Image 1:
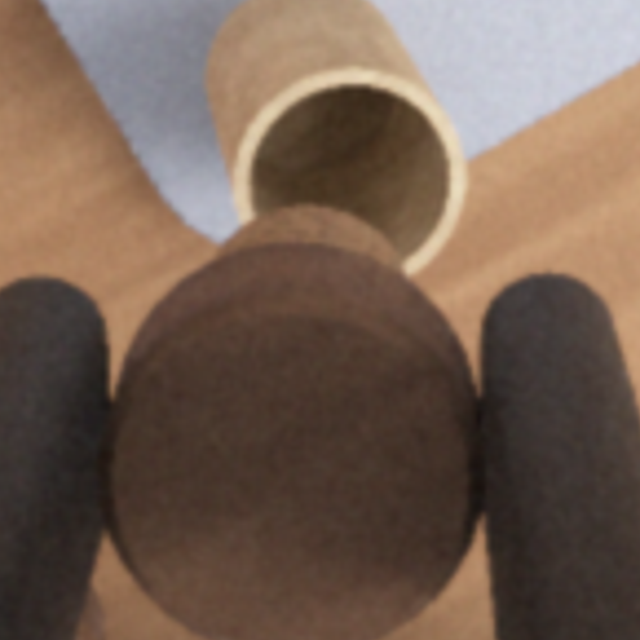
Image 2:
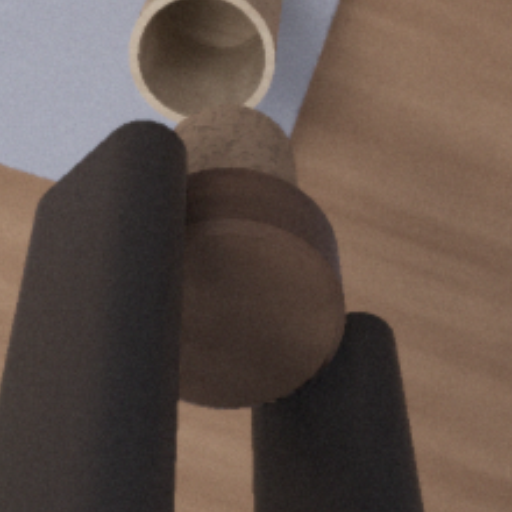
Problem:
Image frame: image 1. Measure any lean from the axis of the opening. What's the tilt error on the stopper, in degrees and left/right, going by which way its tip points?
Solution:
7° right
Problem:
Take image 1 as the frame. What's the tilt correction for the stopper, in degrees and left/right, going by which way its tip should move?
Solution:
7° left
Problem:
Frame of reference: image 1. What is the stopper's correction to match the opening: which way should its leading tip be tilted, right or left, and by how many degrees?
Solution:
Left, 7 degrees
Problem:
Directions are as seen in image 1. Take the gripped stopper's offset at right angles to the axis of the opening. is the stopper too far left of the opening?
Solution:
yes
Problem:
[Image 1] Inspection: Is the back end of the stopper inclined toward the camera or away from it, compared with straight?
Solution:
The back end is inclined 4° toward the camera.
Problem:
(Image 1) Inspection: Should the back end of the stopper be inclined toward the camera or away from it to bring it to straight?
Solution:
The back end should be inclined 4° away from the camera.
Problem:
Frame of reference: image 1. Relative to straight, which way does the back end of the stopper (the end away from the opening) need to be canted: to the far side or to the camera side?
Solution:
Far side
